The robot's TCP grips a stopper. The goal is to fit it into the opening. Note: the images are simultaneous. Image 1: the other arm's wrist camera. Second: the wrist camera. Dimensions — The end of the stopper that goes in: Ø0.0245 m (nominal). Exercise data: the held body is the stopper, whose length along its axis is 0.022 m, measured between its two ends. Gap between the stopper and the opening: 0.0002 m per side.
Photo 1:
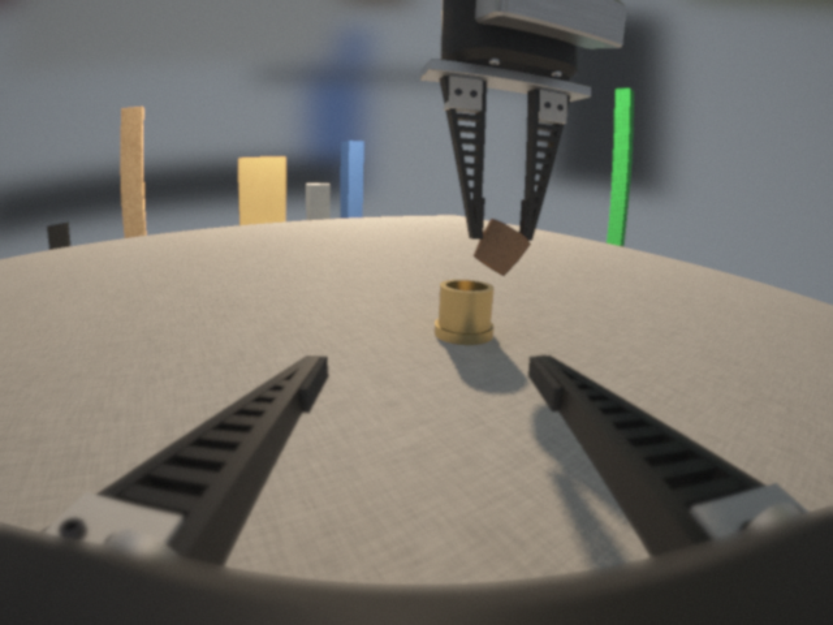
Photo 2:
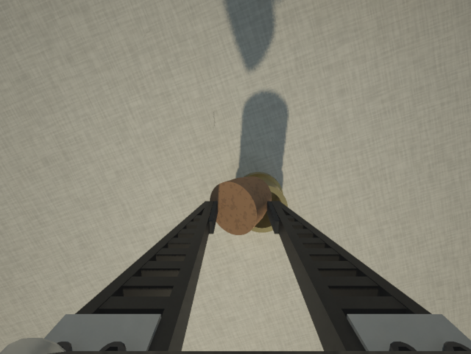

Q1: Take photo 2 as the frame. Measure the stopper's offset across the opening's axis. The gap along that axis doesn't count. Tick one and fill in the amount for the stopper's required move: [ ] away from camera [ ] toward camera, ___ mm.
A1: Away from camera, 15.4 mm
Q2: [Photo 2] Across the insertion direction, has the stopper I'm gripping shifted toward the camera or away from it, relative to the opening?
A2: It has shifted toward the camera.
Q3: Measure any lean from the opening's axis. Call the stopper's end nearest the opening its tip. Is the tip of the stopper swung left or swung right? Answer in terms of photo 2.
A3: It's swung right.
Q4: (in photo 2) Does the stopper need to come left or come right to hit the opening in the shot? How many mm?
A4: Right, 2.0 mm
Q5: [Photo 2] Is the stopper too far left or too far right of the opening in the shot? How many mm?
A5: Left, 2.0 mm
